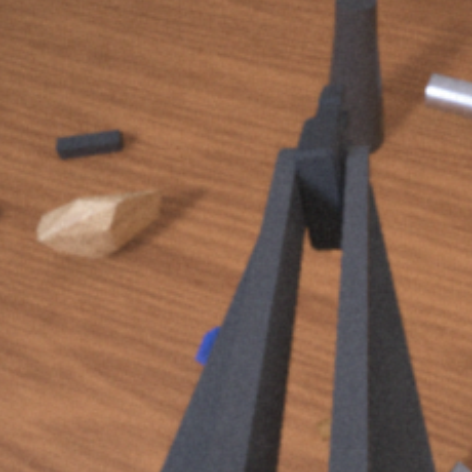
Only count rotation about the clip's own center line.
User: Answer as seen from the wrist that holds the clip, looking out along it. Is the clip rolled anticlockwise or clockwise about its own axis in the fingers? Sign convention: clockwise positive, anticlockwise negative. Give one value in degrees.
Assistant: -4

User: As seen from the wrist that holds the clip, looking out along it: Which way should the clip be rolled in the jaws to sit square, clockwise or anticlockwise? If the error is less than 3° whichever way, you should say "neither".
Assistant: Clockwise

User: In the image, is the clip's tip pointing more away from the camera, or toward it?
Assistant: Away
